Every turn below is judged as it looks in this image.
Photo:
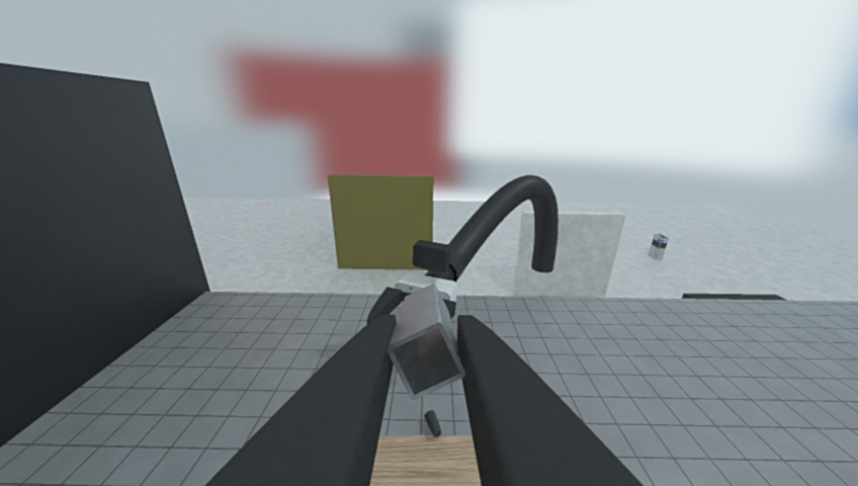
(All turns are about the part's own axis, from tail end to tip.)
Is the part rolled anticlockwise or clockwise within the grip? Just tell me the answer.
Anticlockwise

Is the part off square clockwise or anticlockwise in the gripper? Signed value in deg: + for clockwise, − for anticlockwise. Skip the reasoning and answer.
-25.9
